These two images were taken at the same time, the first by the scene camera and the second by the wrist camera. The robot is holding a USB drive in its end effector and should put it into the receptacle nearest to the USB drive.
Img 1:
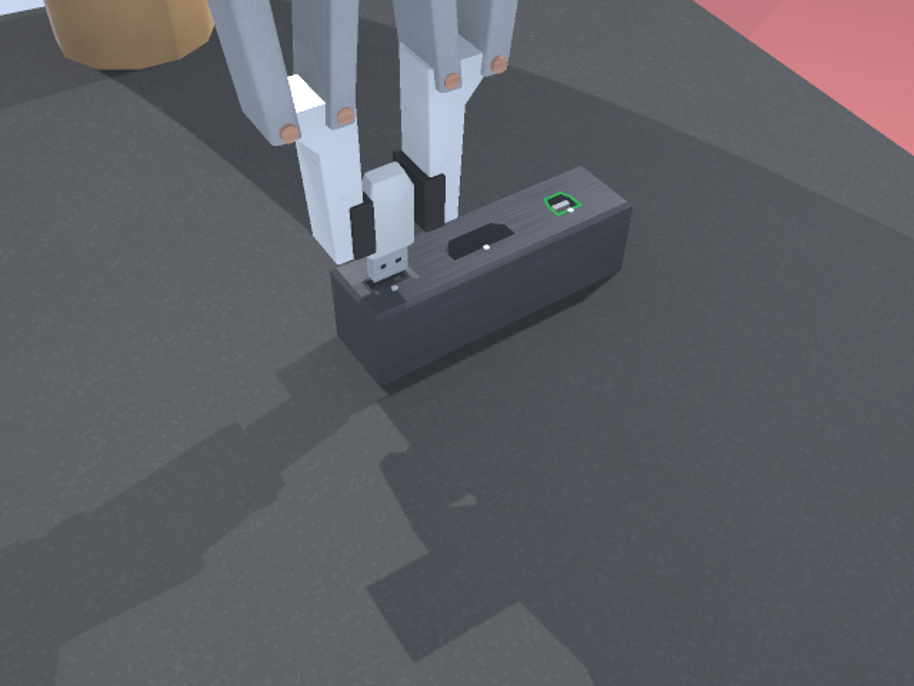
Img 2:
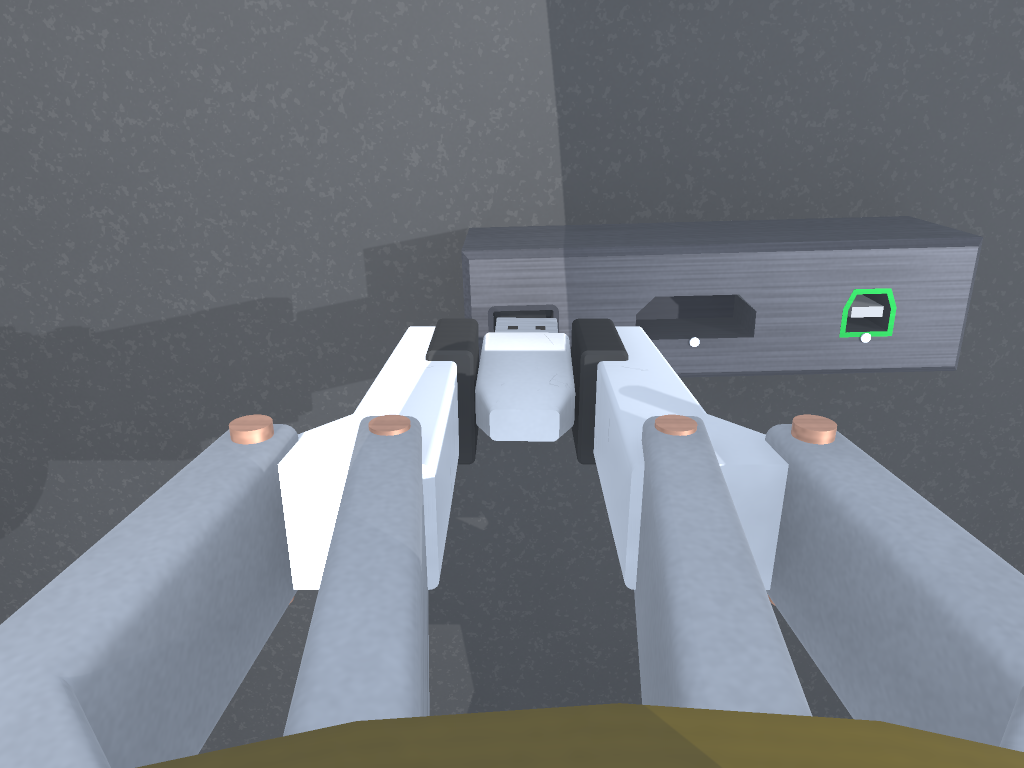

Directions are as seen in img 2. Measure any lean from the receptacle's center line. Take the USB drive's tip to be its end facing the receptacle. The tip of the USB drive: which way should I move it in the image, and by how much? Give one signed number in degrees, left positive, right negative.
2°

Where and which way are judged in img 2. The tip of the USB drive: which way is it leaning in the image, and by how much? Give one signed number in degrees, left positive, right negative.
-2°

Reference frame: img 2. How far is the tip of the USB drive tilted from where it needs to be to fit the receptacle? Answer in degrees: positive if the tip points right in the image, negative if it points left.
+2°

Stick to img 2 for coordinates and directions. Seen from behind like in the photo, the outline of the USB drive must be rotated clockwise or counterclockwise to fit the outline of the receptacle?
counterclockwise

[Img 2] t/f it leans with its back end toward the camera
false
